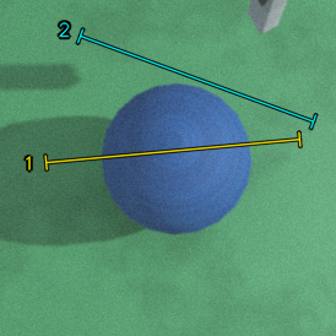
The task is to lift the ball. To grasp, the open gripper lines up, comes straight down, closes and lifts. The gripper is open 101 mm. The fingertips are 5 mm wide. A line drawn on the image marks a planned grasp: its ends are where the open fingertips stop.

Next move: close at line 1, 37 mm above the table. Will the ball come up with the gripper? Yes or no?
Yes
